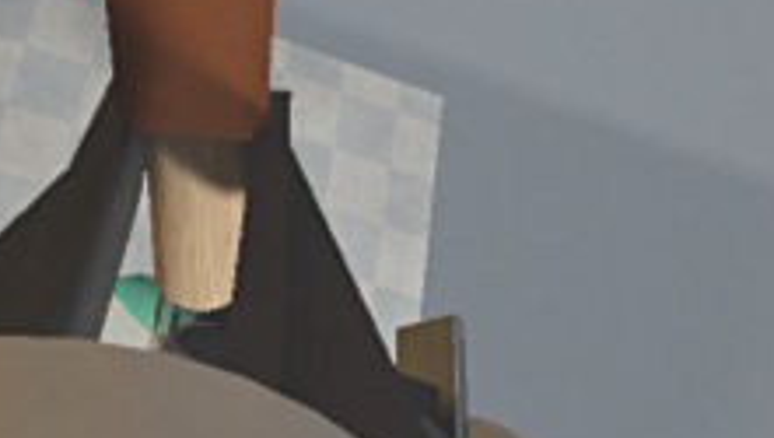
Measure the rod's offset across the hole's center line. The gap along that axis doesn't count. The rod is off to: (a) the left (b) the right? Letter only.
a

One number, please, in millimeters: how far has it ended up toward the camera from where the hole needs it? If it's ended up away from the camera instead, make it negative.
-3 mm

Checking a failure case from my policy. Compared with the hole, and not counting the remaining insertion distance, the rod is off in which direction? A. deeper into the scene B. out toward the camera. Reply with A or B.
A

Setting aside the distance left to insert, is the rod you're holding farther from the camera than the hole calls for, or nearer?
Farther

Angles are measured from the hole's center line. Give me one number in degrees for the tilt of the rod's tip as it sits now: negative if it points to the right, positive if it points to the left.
-7°

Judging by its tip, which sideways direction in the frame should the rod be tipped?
Left
